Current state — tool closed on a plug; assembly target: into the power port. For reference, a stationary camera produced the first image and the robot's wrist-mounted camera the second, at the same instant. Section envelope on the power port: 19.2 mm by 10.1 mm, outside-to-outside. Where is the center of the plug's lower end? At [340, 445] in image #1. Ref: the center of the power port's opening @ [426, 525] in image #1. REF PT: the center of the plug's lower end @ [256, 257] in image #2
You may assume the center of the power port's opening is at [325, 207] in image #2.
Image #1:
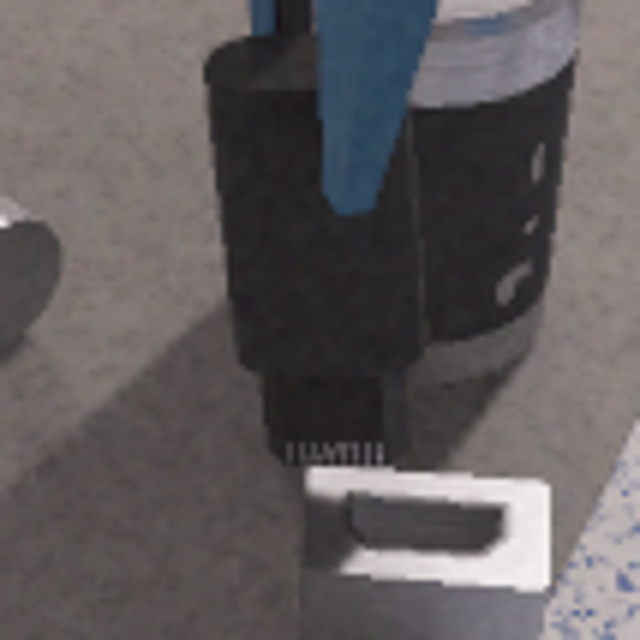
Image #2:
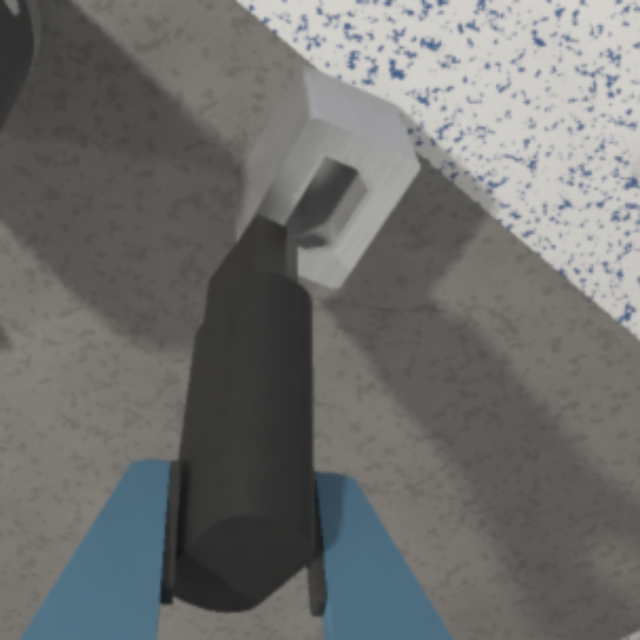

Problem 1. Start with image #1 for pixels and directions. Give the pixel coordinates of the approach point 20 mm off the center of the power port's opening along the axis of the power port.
[439, 400]

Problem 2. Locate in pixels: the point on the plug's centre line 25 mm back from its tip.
[325, 283]

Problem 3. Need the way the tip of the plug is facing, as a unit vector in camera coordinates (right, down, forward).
[0.15, 0.79, 0.60]

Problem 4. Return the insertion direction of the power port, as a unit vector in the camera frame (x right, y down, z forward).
[0.01, 0.77, 0.63]

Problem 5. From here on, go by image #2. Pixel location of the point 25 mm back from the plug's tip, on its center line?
[248, 367]

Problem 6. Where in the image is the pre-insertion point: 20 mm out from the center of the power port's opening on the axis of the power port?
[338, 275]

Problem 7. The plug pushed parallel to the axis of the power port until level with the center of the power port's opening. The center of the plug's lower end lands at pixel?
[255, 239]

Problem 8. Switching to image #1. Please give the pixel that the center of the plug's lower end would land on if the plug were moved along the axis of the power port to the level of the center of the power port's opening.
[337, 479]

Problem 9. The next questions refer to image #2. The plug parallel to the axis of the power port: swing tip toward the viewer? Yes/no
no

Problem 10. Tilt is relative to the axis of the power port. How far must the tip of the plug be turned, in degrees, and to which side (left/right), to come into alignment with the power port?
5 degrees, left

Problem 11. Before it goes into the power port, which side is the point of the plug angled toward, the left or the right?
It's angled toward the right.

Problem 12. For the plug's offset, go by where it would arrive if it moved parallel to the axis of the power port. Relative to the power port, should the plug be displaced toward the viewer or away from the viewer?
Toward the viewer
